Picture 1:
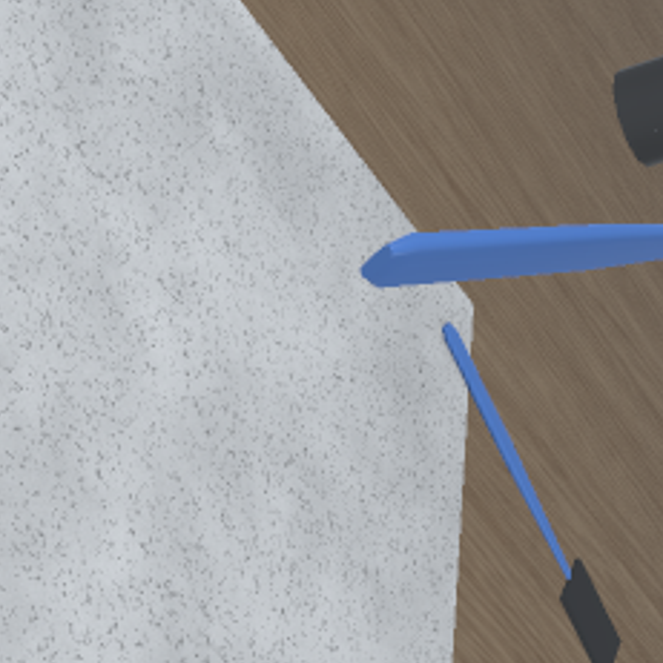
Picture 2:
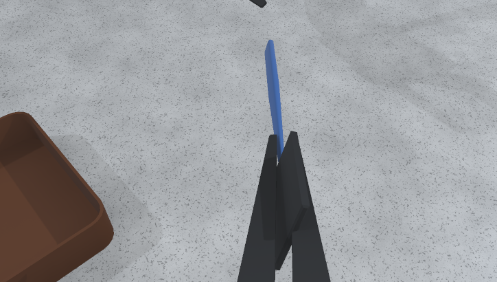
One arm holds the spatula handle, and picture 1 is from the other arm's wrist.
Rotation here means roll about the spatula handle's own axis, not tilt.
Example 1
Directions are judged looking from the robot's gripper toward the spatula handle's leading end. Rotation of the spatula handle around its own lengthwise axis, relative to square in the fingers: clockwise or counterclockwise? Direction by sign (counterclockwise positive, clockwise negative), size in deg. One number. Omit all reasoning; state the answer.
-18
